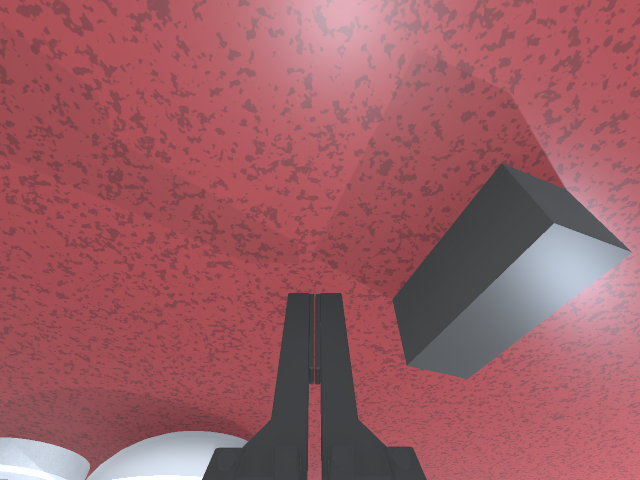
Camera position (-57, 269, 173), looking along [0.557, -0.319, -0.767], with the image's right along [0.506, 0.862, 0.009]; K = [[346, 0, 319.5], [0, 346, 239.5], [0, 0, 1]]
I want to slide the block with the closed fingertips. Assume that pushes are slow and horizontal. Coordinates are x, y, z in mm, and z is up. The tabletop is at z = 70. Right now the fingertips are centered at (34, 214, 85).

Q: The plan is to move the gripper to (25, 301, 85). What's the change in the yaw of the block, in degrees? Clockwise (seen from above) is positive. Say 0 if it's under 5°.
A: 20
